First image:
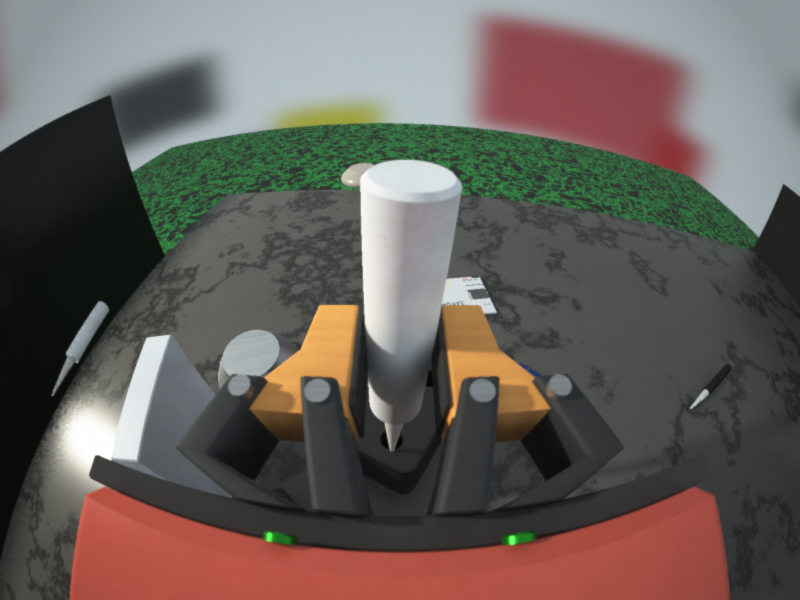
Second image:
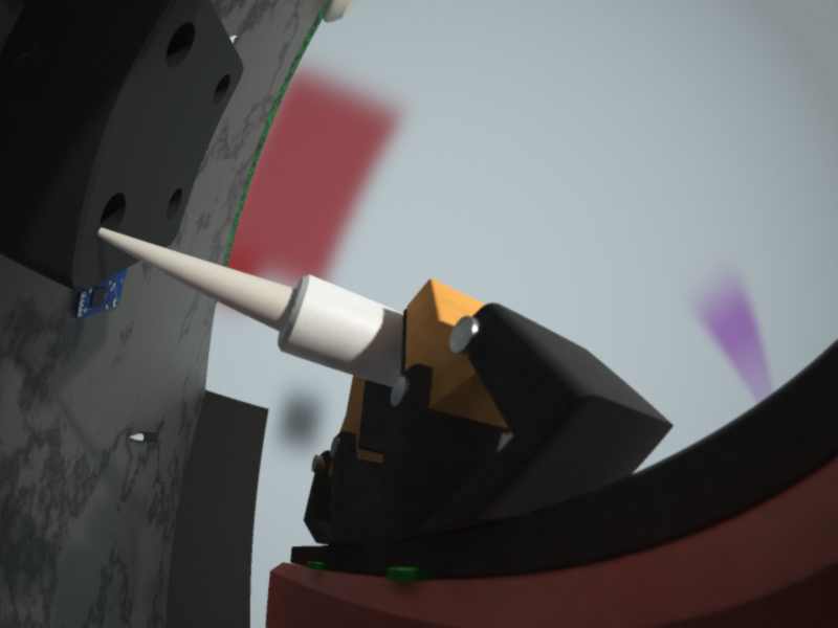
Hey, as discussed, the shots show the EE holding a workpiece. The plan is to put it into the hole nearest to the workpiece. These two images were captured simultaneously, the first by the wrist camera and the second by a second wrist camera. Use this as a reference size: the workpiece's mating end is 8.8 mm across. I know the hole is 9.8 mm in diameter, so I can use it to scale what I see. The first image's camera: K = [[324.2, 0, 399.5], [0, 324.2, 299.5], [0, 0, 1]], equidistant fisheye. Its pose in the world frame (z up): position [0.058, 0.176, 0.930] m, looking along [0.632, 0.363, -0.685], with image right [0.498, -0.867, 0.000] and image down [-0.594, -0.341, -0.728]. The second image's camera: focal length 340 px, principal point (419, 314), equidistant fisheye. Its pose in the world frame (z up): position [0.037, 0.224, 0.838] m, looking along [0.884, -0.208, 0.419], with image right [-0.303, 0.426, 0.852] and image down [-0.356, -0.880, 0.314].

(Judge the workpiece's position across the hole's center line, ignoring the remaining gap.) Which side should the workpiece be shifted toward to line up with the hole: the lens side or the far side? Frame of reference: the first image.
the far side
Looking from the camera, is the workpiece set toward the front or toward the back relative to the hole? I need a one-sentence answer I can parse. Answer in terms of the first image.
It is set toward the front.
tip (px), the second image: (100, 232)
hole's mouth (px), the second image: (113, 216)
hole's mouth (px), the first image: (391, 439)
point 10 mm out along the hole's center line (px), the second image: (150, 230)
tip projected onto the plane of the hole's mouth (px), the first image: (392, 449)
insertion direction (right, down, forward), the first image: [0.00, 0.73, 0.69]
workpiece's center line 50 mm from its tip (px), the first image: (396, 390)
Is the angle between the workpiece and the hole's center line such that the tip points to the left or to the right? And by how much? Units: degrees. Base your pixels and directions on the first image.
left, 3°
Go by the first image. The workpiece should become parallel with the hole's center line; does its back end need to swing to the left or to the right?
left
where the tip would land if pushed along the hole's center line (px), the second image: (99, 231)
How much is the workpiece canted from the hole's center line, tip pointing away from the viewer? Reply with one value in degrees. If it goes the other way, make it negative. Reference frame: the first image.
1
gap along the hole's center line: 0.2 mm
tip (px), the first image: (392, 449)
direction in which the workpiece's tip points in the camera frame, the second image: [-0.83, -0.35, -0.44]
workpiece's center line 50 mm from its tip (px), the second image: (324, 324)
